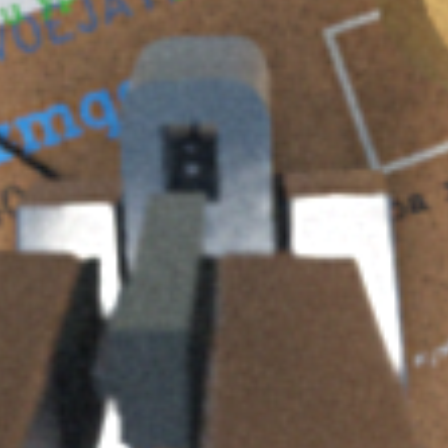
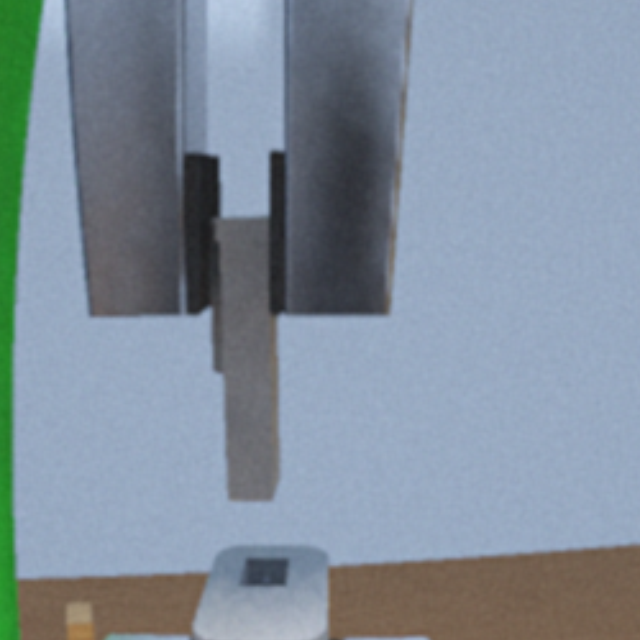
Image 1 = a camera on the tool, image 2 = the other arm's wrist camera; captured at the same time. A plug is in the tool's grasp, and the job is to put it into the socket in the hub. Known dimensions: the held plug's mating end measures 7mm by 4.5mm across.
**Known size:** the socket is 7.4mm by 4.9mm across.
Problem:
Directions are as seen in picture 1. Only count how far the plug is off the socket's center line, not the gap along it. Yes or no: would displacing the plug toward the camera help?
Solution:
Yes
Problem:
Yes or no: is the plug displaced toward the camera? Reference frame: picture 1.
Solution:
No
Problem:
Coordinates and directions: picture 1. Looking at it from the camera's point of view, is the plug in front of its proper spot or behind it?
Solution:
behind
